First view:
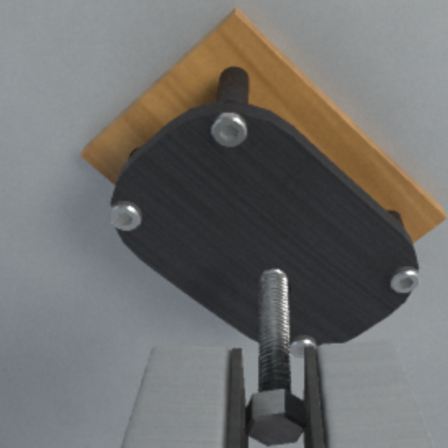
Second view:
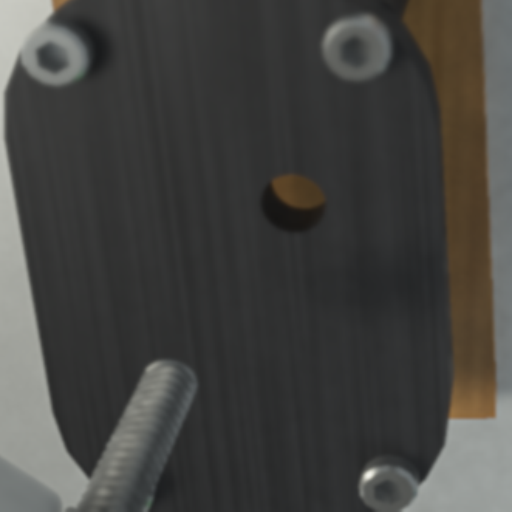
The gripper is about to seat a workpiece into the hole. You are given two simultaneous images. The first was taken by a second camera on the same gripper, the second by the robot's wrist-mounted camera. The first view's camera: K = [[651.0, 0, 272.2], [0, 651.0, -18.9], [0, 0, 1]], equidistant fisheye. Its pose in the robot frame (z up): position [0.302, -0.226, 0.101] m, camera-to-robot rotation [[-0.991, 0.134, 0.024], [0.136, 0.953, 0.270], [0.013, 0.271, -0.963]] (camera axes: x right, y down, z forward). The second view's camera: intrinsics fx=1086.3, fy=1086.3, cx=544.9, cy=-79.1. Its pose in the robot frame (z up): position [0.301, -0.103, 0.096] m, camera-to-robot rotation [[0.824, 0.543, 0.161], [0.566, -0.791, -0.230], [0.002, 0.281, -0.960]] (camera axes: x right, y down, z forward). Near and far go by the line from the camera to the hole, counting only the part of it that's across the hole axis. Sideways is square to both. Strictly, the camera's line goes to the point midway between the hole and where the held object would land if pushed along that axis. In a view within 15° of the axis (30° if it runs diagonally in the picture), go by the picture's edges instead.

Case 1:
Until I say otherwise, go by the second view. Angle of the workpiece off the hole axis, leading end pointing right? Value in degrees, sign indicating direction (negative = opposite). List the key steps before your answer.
Leading end at [170, 380]
10 mm back along its center line: [119, 489]
If it were straight, that would be at [119, 488]
The difference has a component of 0.9 px right
At about 15.88 px/mm, that's 0.9 / 15.88 = 0.1 mm
Its rear end leans asin(0.1 / 10) = 1° that way, so its leading end points left
Answer: -1

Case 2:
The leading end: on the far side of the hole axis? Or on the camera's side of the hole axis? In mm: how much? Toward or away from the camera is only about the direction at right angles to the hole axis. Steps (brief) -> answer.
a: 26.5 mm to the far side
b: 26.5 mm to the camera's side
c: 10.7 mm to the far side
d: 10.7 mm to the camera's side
The second view: leading end at [170, 380], hole at [293, 204]
The first view: leading end at [273, 278], hole at [274, 289]
Let g be the gap along the axis, d the offset away from the second view's camera, and s the offset to the right in the second view
s ≈ -2.9 mm
In the second view it looks 14.4 mm out along the axis: 0.55 g + 0.84 d + 0.02 s = 14.4
In the first view it looks -1.5 mm out along the axis: 0.68 g - 0.71 d + 0.2 s = -1.5
Solving: g = 9.9 mm, d = 10.7 mm
Answer: c

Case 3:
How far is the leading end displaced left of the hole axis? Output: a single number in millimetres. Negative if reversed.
+2.9

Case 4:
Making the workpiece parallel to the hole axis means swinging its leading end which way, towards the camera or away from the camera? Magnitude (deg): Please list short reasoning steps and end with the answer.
Leading end at [170, 380]
10 mm back along its center line: [119, 489]
If it were straight, that would be at [119, 488]
The difference has a component of 0.7 px away from the camera
At about 12.63 px/mm, that's 0.7 / 12.63 = 0.1 mm
Its rear end leans asin(0.1 / 10) = 1° that way, so its leading end points towards the camera
Answer: away, 1 degree

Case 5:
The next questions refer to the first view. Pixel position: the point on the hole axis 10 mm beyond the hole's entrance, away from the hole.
[275, 331]

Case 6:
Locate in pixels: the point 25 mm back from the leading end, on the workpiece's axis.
[275, 417]

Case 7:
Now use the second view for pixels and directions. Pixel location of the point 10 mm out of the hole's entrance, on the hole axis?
[262, 279]

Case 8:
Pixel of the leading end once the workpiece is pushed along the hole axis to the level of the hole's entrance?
[210, 297]

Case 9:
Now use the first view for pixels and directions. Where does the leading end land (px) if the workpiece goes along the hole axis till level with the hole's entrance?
[272, 236]

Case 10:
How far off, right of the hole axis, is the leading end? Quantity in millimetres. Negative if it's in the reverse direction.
-0.2

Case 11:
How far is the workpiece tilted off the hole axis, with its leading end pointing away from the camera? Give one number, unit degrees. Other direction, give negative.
0

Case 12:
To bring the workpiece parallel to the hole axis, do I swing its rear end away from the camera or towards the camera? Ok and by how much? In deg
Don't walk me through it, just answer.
0 degrees
